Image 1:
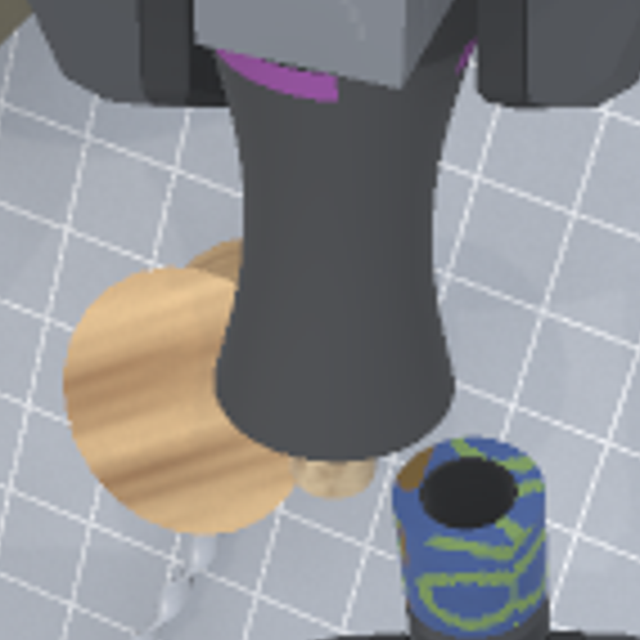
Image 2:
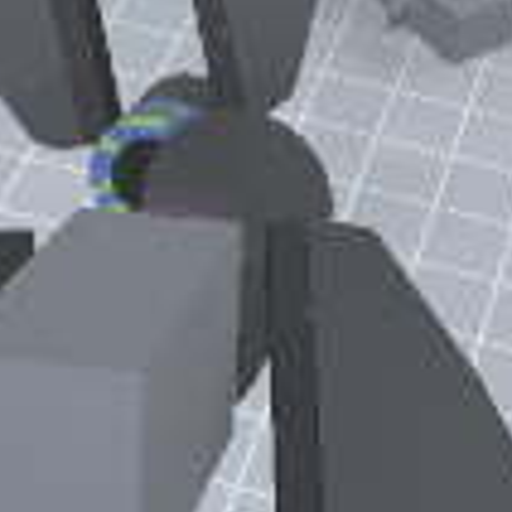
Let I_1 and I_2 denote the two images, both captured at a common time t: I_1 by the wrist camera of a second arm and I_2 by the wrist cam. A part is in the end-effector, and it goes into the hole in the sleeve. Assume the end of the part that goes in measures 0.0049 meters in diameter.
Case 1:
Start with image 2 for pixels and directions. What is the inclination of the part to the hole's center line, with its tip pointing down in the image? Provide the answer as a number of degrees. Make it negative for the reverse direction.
-5
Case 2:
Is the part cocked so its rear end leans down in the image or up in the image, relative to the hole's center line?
down
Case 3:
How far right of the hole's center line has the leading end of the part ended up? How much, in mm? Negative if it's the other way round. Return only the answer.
+7.9
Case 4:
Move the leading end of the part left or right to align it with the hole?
left
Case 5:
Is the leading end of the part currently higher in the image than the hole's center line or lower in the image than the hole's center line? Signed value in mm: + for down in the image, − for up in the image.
-0.3
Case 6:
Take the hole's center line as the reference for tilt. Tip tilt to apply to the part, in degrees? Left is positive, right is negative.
+6°
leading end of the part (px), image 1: (333, 471)
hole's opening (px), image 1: (468, 492)
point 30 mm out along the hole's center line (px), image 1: (433, 61)
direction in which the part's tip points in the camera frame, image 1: [-0.10, 0.72, 0.69]
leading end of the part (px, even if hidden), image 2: (256, 174)
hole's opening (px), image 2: (148, 175)
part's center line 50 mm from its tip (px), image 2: (63, 456)
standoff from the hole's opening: 0.6 mm
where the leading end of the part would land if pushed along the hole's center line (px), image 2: (257, 173)
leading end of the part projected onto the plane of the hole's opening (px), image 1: (334, 478)
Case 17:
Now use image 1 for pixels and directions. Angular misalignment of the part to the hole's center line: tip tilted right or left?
left
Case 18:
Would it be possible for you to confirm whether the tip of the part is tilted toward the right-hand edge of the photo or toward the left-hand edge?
It is tilted toward the left-hand edge.
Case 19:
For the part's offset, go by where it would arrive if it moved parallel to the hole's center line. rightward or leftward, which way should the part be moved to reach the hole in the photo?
rightward
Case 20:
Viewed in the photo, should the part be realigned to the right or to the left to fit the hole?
Right
